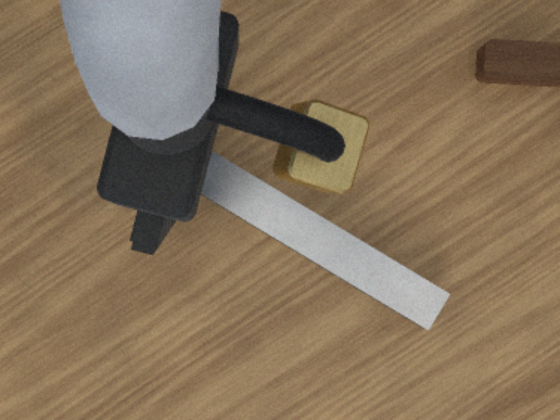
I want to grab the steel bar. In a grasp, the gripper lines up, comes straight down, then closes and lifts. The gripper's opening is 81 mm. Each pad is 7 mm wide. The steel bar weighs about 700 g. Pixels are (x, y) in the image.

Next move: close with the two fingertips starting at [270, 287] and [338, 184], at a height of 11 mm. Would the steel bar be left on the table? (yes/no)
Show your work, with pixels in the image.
Way in: clear.
The fingers overlap it by 6 mm from their tips.
Width at the pads: 27 mm
Once gripped, the pads press on it head-on.
Weight: about 700 g
Center of mass: [310, 236], 4 mm horizontally from the middle of where it's gripped
The pads can hold that.
Answer: no
